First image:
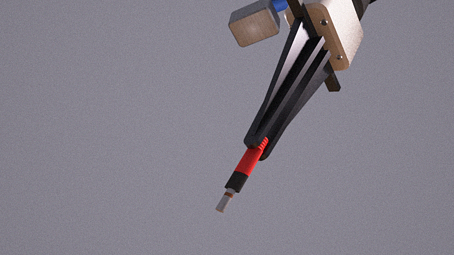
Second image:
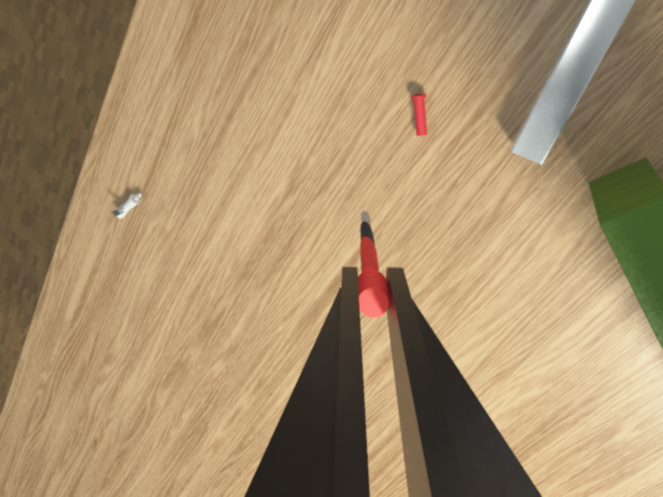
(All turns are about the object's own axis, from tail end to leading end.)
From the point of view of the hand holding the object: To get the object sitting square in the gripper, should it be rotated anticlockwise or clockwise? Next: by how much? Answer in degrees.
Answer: 15.2 degrees clockwise
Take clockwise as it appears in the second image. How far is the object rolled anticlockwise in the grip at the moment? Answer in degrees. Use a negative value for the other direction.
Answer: 15.2
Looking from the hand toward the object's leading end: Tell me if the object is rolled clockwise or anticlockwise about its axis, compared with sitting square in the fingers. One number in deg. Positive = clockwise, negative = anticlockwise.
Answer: -15.2
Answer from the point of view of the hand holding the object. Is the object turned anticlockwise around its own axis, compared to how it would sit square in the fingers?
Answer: Yes
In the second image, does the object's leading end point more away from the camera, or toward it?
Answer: Away
